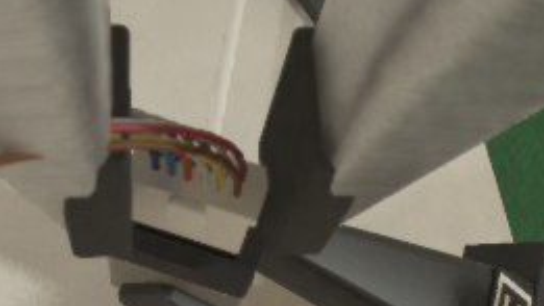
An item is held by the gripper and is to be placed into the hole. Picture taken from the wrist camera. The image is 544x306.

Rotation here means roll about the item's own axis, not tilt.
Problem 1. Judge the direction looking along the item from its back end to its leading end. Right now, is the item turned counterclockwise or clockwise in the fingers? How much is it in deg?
clockwise, 19.9°
